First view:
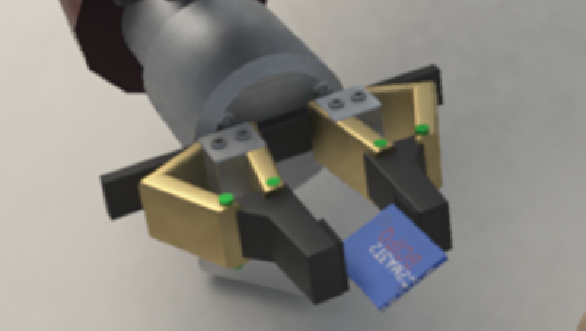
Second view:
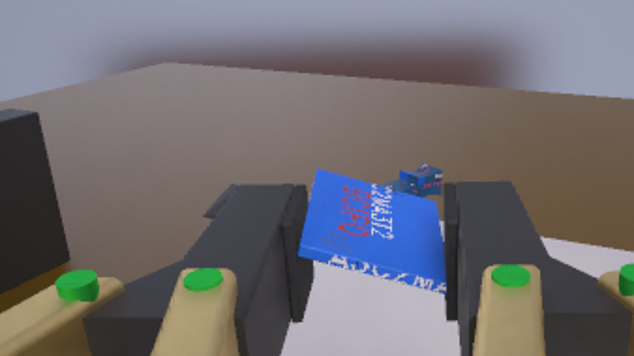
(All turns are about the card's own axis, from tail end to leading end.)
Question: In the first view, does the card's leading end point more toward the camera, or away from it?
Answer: toward
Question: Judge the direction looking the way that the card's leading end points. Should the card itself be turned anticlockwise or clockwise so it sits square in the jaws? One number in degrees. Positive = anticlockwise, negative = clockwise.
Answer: 19
